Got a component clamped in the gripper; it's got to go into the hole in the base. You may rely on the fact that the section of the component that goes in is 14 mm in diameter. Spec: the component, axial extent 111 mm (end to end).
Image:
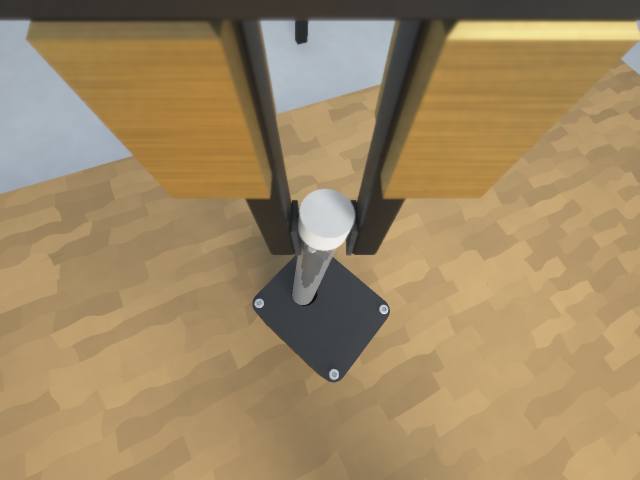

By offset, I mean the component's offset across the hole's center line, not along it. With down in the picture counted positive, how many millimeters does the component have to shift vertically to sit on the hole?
-1.6 mm
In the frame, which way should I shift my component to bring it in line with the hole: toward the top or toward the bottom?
top
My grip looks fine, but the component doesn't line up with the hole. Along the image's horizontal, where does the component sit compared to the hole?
To the left of it.
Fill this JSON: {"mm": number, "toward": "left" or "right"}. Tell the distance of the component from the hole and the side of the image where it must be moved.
{"mm": 1.2, "toward": "right"}
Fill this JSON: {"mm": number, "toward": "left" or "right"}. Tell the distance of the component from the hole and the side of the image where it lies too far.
{"mm": 1.2, "toward": "left"}
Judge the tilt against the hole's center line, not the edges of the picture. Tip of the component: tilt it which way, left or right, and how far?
2° to the right
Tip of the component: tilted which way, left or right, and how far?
2° to the left
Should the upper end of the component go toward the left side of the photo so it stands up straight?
Yes
